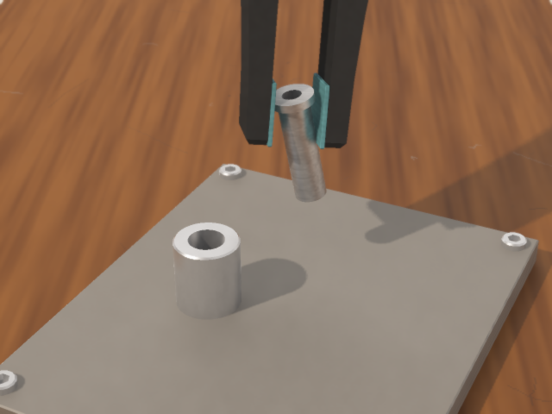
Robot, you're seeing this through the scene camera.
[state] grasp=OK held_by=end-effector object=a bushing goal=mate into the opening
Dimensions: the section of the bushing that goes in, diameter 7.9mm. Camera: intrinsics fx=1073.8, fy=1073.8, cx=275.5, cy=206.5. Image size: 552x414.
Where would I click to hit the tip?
(310, 193)
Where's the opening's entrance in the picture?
(206, 239)
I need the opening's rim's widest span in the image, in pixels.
37 px
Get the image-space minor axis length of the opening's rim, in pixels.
20 px
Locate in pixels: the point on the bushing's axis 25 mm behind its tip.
(293, 106)
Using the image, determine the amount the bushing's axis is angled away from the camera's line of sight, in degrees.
57°
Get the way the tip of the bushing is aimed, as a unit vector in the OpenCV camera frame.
[0.18, 0.82, 0.54]
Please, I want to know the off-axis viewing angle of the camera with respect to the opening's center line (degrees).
57°
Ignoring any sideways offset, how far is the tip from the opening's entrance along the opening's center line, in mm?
2.9 mm
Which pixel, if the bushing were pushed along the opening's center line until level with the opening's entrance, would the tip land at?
(310, 203)
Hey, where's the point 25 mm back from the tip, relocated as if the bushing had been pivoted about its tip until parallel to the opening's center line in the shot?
(312, 102)
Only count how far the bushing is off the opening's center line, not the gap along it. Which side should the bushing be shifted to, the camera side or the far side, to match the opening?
The camera side, 16.4 mm.
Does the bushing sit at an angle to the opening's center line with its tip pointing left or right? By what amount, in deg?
Right, 10°
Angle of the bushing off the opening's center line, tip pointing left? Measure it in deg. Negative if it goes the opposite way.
-10
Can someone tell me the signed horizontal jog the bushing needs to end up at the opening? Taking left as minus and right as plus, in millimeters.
-25.7 mm
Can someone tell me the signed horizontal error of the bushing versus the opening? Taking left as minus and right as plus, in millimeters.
+25.7 mm
